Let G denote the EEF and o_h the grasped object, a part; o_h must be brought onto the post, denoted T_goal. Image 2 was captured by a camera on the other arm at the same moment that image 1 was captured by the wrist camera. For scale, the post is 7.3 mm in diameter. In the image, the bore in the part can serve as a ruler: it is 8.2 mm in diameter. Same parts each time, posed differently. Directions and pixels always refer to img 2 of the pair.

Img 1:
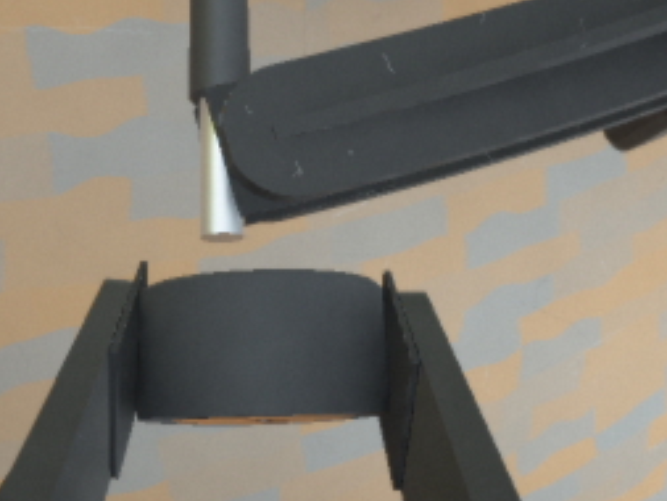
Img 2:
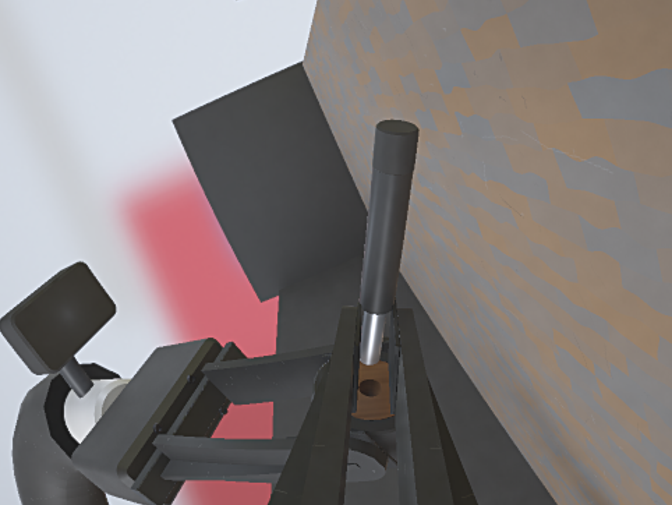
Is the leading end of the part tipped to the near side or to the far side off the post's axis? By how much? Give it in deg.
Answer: 0°
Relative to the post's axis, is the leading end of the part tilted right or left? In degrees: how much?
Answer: 0°

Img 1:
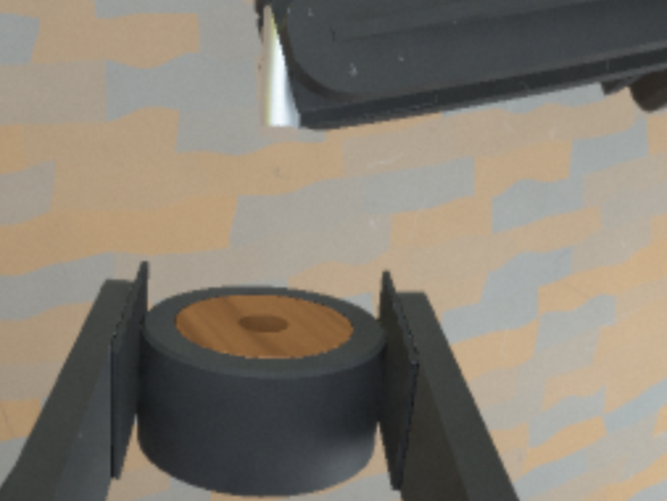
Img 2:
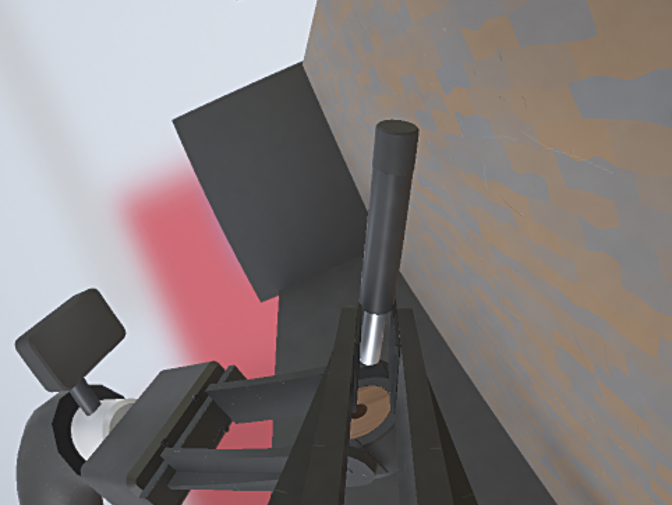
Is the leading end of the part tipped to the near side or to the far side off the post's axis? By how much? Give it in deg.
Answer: far side, 4°
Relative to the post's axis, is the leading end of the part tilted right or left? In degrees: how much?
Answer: left, 30°

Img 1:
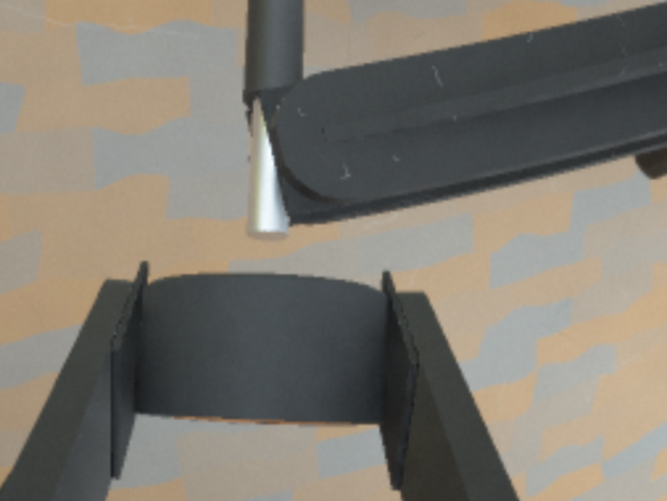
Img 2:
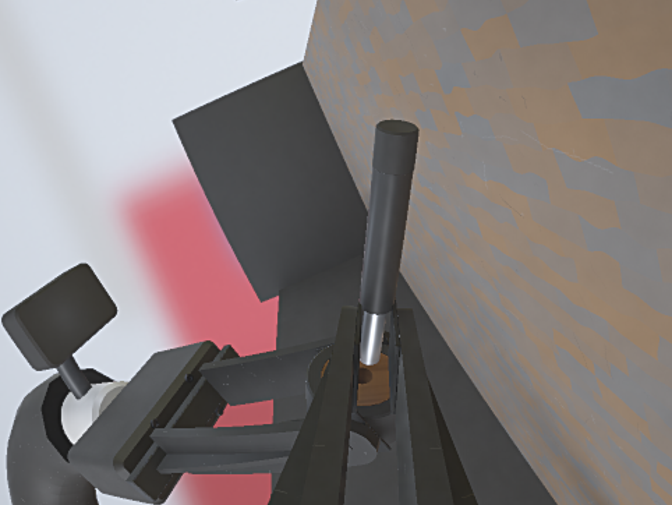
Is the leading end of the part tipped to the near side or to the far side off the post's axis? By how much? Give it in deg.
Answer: 0°
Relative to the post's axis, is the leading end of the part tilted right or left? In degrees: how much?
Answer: left, 2°

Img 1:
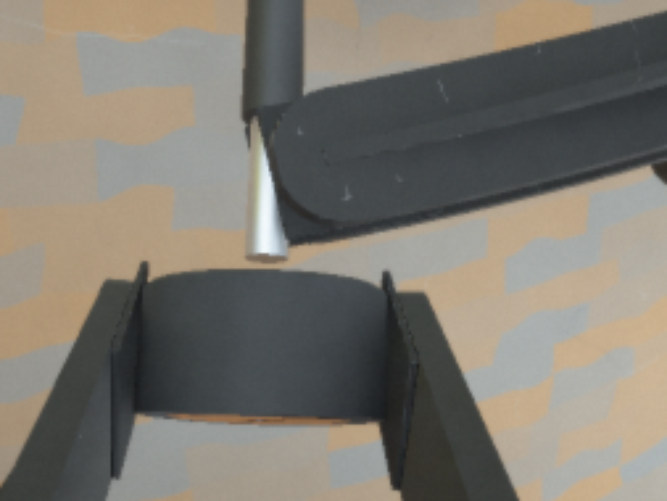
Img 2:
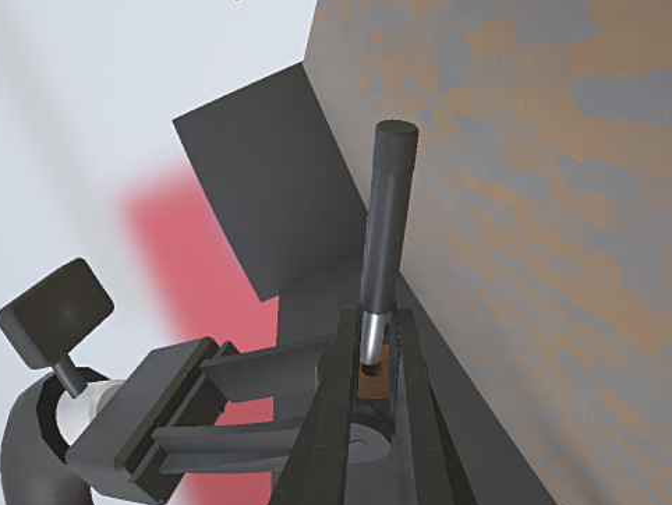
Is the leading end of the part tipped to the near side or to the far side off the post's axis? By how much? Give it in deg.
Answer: 0°
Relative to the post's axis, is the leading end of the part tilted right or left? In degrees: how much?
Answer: 0°

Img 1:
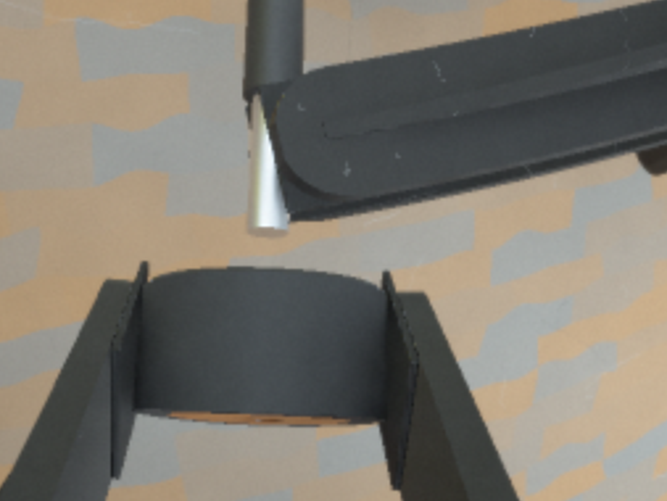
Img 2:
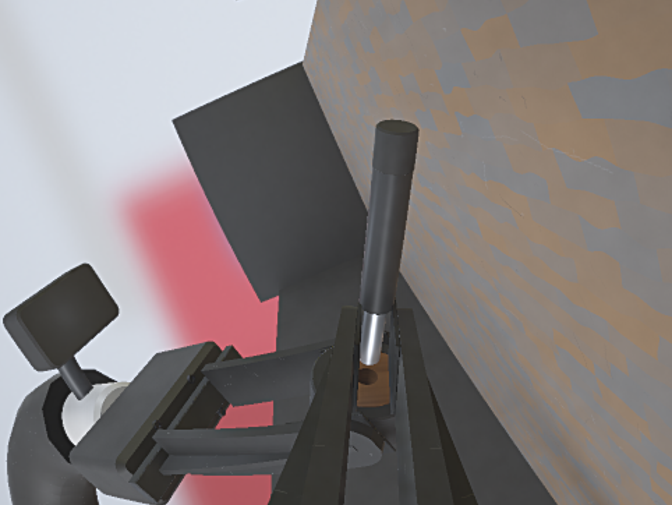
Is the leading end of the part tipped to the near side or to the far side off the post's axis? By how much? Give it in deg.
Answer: 0°
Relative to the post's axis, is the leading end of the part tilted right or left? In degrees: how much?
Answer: 0°
